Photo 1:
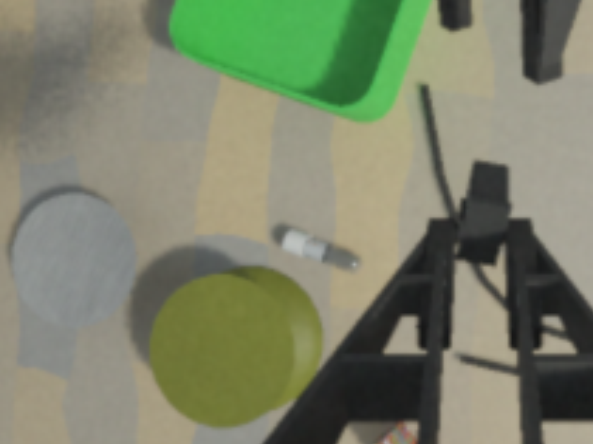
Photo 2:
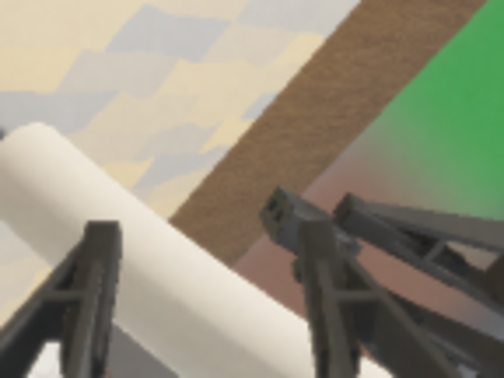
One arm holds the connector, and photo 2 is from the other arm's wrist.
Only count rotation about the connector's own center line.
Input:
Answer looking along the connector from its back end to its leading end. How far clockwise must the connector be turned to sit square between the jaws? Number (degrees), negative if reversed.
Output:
-10.9
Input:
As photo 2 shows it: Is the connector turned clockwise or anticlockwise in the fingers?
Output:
Anticlockwise
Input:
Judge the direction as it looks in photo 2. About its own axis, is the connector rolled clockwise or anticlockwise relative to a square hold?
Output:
Anticlockwise
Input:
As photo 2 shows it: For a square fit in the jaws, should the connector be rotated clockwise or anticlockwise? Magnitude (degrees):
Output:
10.9 degrees clockwise
